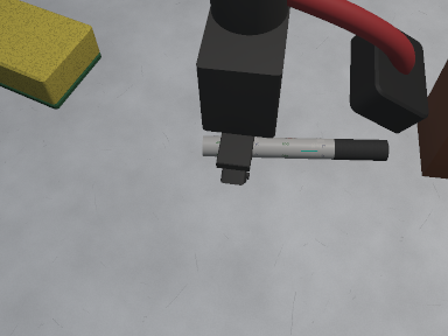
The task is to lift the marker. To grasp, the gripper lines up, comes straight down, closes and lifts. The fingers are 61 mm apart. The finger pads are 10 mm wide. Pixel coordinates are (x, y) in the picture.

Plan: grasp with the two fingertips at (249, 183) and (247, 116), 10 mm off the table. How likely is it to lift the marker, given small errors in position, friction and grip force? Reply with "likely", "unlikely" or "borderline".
borderline
